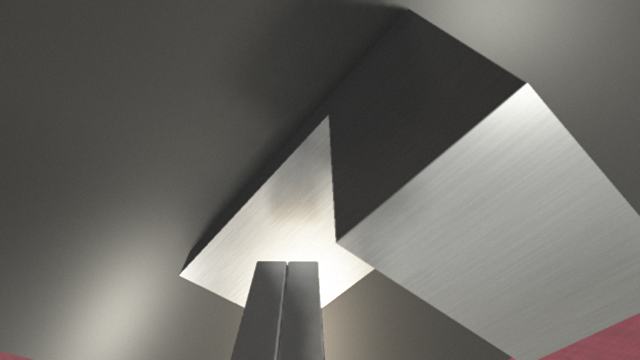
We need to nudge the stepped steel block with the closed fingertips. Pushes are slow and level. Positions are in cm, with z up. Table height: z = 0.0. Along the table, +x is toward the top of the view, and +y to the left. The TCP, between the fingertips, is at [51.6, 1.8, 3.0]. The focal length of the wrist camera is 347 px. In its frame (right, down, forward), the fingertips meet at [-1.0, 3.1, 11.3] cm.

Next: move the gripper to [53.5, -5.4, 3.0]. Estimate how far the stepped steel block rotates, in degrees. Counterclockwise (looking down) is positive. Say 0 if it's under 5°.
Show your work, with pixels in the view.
The push goes from [288, 275] to [528, 230].
In the view, it goes mostly right.
The center of mass is at [390, 196]. Projected to the push's height, it's at [394, 209].
The push's line passes below the center of mass.
Pushing right, below the center of mass, turns it counterclockwise.
Answer: 21

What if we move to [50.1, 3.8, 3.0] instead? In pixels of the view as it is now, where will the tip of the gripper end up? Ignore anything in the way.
[234, 304]

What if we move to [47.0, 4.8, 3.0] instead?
[218, 353]

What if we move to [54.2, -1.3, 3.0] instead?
[394, 211]
